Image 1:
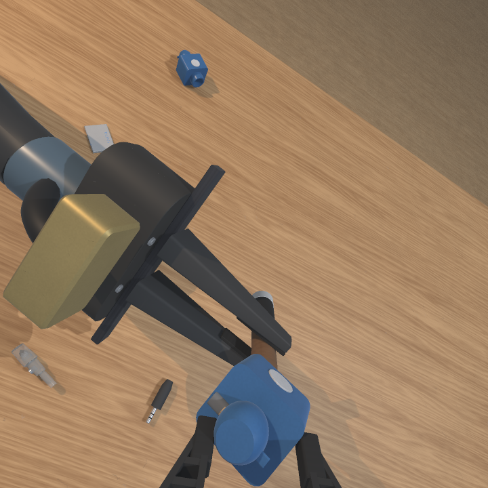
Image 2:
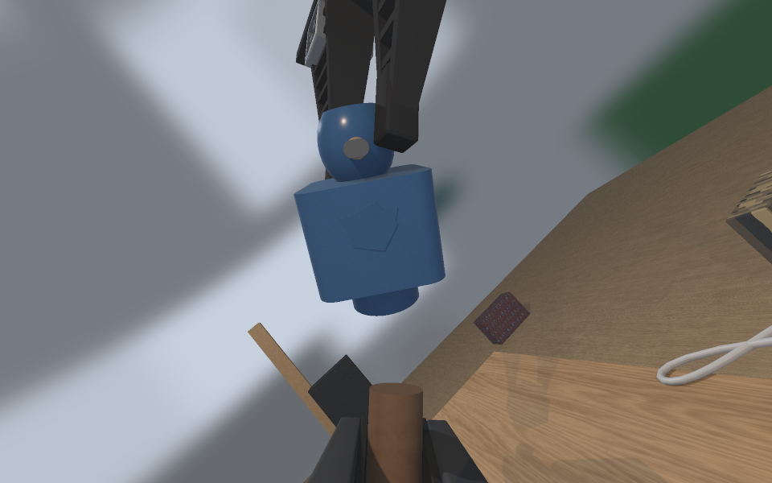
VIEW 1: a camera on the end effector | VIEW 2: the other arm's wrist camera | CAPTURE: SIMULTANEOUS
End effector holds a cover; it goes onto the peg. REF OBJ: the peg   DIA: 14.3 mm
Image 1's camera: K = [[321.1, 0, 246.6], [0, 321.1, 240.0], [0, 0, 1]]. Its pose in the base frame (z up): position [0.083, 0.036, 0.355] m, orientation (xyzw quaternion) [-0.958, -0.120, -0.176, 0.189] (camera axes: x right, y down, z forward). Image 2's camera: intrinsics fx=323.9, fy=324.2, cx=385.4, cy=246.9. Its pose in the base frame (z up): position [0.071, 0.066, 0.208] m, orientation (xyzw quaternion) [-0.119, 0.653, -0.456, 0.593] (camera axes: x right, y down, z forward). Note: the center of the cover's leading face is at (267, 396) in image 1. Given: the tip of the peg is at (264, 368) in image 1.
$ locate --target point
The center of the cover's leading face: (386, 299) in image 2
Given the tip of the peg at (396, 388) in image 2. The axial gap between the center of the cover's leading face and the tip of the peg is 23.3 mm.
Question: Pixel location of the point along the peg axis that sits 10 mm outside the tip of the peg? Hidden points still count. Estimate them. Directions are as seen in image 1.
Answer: (264, 382)
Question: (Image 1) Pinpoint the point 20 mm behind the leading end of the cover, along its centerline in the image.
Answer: (256, 410)
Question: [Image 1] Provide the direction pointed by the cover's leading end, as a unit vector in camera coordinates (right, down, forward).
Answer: [0.27, 0.17, 0.95]
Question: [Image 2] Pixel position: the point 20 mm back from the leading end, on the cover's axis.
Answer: (373, 230)
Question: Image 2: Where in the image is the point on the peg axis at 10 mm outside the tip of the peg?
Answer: (397, 349)
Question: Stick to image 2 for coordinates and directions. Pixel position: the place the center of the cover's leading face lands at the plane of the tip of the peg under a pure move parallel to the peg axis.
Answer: (383, 389)
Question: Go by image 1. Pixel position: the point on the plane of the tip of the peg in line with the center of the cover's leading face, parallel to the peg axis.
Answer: (265, 362)
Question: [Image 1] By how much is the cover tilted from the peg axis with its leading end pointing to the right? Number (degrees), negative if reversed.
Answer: 13
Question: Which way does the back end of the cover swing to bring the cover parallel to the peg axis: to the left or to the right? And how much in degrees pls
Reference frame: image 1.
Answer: right, 13 deg
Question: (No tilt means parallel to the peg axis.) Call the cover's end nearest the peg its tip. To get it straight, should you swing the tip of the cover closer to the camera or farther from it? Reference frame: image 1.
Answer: closer
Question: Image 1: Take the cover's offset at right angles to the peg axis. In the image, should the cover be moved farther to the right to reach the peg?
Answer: No
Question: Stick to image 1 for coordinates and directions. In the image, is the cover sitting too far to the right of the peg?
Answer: Yes
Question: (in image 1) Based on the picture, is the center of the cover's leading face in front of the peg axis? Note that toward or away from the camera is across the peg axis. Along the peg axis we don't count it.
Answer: yes
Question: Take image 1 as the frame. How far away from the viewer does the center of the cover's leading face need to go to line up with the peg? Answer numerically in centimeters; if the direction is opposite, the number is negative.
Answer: 0.4
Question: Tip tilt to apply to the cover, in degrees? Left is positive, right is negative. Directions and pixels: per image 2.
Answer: +11°
